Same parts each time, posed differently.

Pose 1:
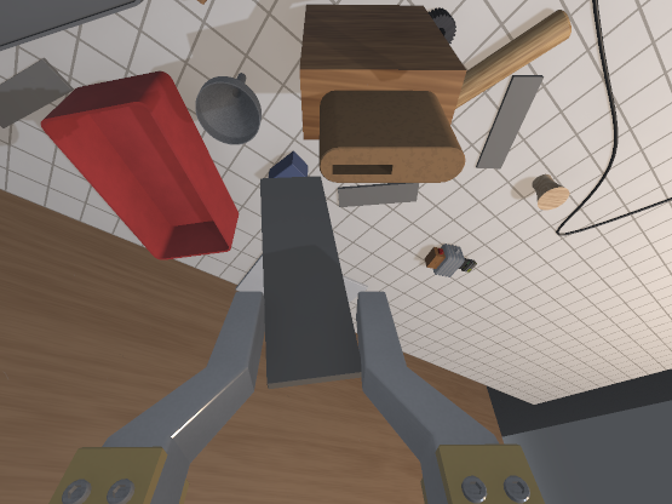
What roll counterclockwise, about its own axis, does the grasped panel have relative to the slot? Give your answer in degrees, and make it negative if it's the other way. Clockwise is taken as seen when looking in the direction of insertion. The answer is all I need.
-2.6

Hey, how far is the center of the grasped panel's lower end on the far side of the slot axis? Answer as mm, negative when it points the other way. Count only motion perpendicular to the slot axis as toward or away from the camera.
-2.2

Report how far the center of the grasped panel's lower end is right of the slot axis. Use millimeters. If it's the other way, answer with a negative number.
-34.3

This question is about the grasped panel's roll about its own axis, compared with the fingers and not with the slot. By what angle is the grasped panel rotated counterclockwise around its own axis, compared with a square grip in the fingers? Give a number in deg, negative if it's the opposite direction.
-2.6

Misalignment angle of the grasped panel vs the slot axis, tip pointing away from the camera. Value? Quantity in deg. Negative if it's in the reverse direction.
-0.4

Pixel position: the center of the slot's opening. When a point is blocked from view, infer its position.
(362,169)

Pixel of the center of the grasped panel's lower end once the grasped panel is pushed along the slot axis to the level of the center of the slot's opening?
(292,166)

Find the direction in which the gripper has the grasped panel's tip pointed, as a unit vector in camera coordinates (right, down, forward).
[-0.15, -0.78, 0.61]

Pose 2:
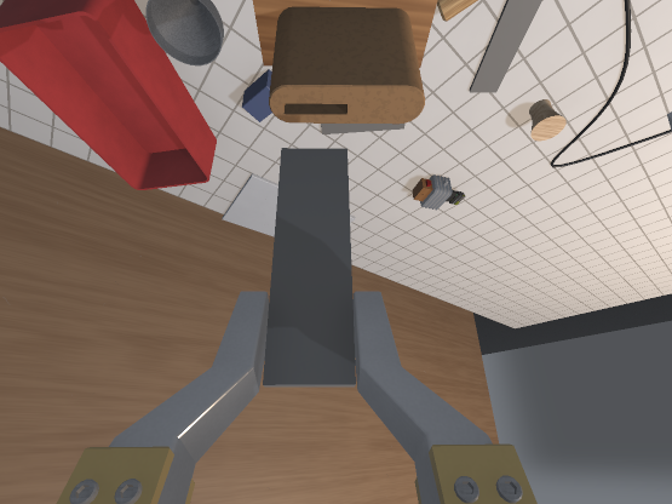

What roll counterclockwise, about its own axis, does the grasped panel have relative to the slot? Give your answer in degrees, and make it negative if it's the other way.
0.0

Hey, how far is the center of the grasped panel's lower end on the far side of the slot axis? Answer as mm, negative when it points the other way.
0.0

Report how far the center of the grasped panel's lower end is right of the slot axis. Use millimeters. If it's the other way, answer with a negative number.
0.0

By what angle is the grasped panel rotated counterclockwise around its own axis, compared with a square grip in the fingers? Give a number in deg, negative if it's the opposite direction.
0.0

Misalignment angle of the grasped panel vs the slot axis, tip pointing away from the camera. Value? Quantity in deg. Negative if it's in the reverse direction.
0.0

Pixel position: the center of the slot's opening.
(315,109)

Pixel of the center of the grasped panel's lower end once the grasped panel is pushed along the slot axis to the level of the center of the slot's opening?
(315,109)

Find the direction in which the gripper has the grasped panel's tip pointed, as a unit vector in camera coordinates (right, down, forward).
[-0.01, -0.90, 0.43]

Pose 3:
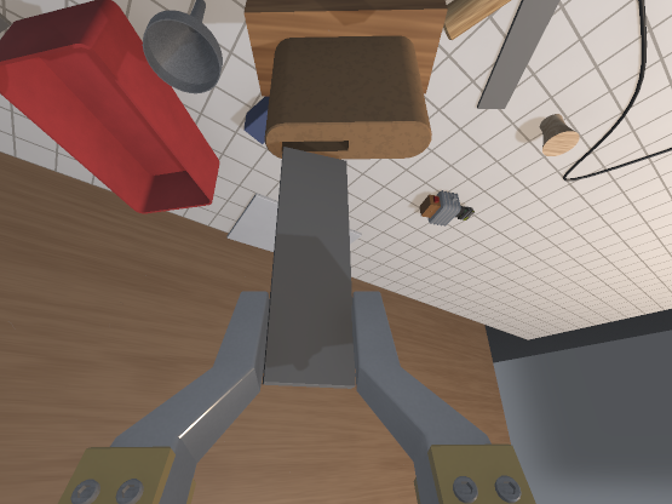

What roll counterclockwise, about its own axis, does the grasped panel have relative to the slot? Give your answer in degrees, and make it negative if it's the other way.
-17.2

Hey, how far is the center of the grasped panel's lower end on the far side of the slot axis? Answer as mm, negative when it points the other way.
2.5

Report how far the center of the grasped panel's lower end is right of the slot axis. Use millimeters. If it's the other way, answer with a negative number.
0.3

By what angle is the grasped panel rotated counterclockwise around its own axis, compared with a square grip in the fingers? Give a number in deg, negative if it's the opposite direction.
-15.7

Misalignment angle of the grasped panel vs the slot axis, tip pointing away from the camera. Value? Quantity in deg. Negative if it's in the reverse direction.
1.3

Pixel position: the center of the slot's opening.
(314,146)

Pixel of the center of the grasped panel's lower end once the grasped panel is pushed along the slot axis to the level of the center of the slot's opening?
(315,151)

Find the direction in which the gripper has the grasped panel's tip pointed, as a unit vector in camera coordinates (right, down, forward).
[-0.01, -0.88, 0.47]

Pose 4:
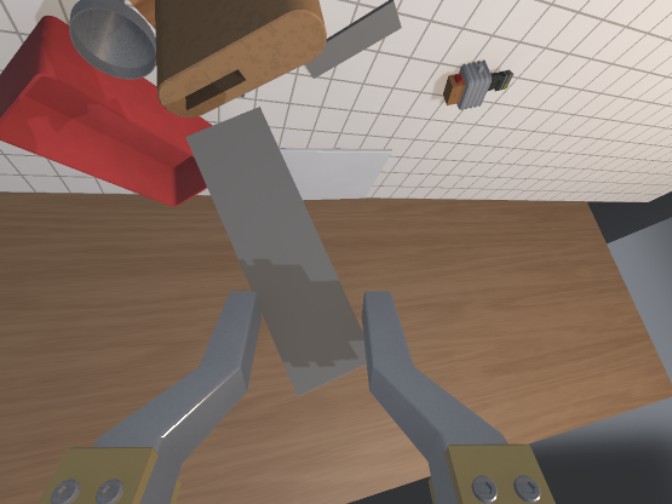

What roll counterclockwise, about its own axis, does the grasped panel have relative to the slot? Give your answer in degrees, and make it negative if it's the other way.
-18.6

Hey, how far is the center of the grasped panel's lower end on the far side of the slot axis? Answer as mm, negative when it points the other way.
-8.6

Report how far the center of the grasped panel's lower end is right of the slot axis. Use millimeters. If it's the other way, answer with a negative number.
3.8

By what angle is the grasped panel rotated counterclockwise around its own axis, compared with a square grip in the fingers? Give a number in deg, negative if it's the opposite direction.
-0.8

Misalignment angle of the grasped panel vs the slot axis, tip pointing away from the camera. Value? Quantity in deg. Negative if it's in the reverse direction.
-8.0

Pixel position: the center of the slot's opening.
(210,91)

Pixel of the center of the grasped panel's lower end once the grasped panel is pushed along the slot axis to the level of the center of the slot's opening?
(219,72)

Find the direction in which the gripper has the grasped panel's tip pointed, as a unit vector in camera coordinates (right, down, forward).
[-0.41, -0.91, 0.08]

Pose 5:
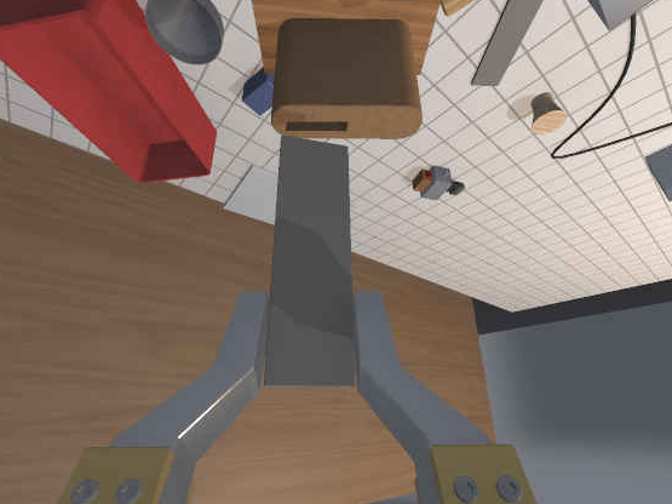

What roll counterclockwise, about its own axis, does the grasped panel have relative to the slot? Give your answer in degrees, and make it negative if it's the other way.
-12.4

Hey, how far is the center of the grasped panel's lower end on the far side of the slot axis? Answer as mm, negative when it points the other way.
-12.6

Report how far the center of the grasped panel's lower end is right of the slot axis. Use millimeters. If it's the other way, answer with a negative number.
-0.6

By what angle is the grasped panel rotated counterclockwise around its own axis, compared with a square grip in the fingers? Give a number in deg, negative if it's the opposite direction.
-12.4

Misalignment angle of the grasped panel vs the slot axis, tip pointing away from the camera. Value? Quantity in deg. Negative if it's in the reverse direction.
0.0

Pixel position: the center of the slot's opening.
(316,126)

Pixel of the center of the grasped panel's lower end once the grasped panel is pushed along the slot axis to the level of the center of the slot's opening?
(315,104)

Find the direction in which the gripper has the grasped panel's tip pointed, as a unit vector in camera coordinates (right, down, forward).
[0.00, -0.93, 0.38]
